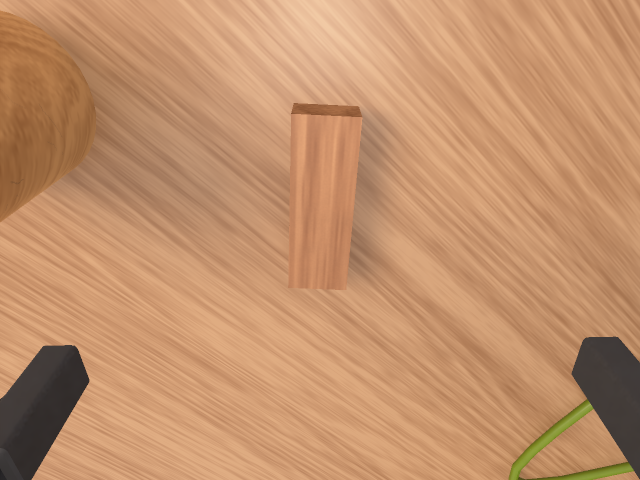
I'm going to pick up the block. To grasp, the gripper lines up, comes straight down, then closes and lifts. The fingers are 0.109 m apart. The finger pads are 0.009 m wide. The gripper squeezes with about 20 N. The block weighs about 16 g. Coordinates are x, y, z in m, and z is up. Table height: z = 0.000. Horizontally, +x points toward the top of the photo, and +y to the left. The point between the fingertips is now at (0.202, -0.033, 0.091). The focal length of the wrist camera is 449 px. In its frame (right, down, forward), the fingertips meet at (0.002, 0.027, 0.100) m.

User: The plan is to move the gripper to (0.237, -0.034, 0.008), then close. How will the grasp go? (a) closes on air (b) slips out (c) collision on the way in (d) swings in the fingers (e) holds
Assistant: e
